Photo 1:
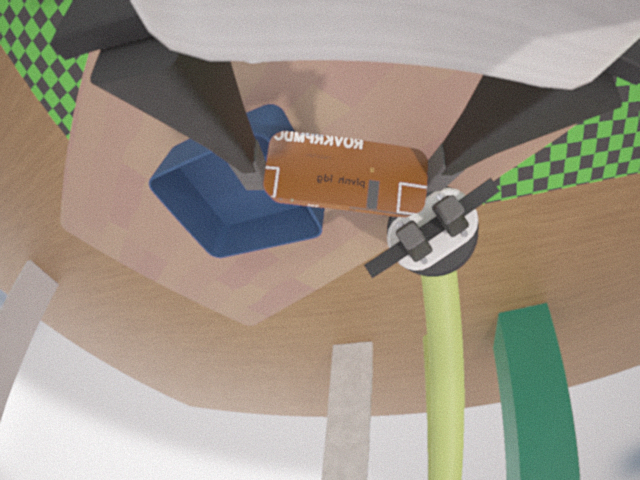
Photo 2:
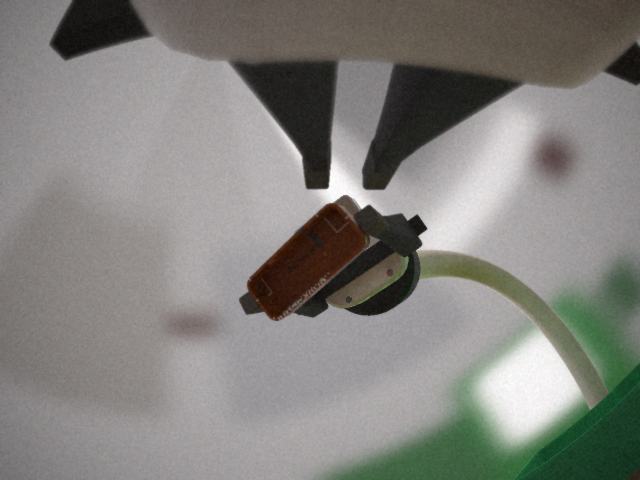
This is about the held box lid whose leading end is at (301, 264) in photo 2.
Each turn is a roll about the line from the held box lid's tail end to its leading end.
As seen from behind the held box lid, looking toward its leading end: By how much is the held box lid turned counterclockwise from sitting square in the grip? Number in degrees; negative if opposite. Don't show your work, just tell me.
-6.8

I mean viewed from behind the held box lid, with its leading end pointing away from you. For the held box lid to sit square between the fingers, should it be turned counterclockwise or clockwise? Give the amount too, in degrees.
Counterclockwise, 6.8°

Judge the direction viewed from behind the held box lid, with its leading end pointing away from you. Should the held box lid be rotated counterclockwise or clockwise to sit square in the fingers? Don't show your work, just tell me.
Counterclockwise

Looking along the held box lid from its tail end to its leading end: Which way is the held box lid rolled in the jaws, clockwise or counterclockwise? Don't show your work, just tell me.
Clockwise
